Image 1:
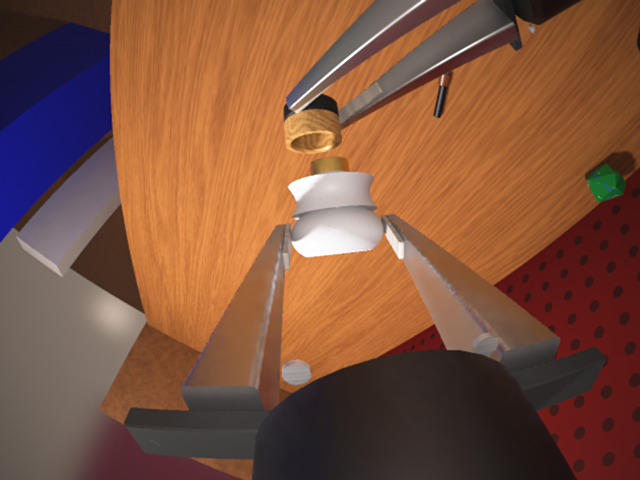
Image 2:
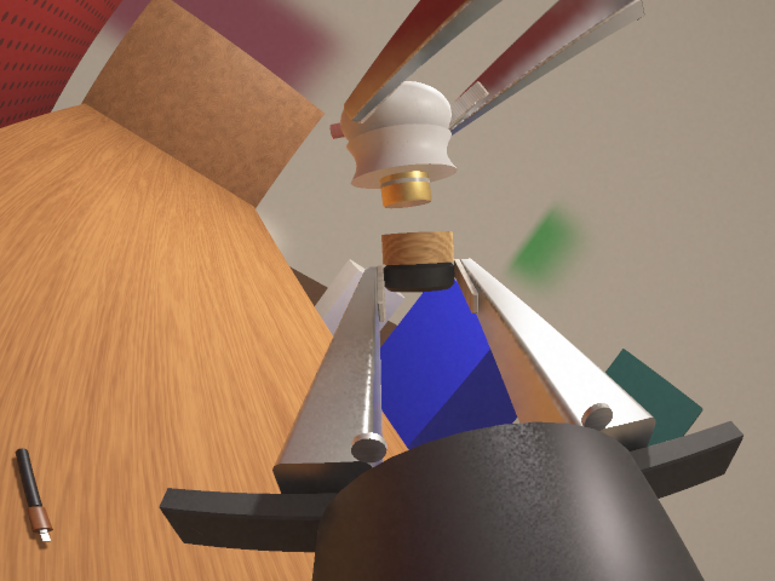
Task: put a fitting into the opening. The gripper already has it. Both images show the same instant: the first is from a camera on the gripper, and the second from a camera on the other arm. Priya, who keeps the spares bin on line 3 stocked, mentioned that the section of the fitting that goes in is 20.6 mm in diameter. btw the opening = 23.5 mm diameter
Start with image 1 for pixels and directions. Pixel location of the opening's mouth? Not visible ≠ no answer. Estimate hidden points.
(314, 143)

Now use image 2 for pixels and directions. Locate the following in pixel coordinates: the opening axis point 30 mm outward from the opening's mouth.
(412, 164)

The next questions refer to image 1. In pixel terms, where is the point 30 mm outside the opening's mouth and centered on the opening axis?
(319, 195)

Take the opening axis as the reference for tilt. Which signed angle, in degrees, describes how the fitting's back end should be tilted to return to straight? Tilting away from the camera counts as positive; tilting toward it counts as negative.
-5°

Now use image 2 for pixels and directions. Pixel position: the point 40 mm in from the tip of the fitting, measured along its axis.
(395, 114)

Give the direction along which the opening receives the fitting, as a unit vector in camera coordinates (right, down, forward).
[0.05, 0.99, 0.10]

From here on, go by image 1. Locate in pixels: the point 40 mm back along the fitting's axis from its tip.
(337, 237)

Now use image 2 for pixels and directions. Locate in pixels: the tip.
(407, 204)

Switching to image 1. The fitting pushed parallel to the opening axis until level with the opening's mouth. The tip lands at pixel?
(326, 141)

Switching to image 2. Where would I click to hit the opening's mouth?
(416, 233)

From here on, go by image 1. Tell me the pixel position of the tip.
(328, 162)

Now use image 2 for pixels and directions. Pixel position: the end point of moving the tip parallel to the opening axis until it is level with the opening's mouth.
(409, 233)

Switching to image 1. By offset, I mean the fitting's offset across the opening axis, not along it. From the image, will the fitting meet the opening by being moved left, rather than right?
Yes

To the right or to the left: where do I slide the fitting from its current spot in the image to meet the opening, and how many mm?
To the left, 7 mm

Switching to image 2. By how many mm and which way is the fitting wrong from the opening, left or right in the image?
3 mm left

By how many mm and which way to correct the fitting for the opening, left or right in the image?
3 mm right
